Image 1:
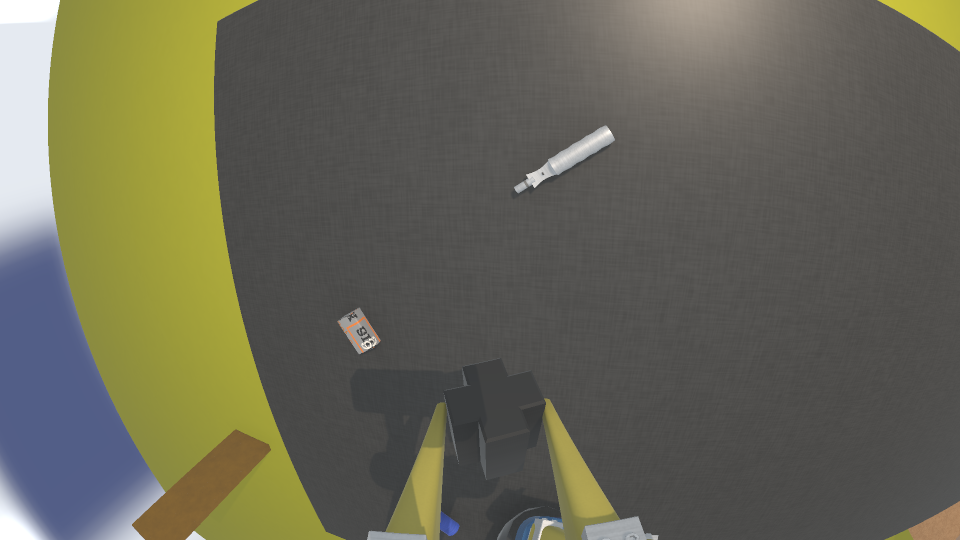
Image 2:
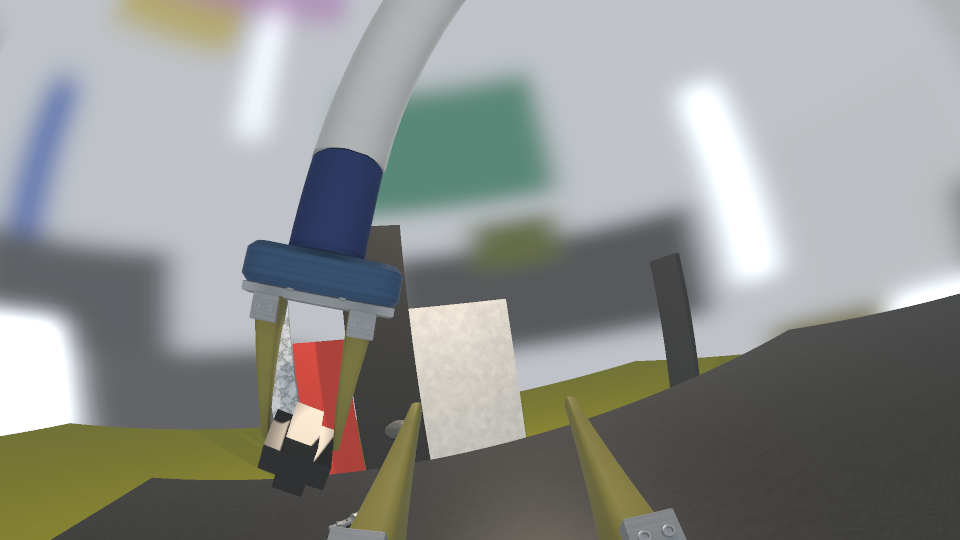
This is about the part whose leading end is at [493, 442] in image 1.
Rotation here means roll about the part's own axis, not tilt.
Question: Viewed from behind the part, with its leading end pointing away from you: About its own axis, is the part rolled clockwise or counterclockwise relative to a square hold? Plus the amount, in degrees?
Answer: Counterclockwise, 13°

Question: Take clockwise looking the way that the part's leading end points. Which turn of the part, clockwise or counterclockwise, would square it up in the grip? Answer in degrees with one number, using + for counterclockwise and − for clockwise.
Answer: -13

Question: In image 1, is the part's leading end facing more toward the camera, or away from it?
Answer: Away

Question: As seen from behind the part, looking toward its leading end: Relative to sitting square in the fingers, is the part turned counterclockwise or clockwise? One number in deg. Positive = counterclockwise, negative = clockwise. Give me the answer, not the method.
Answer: 13
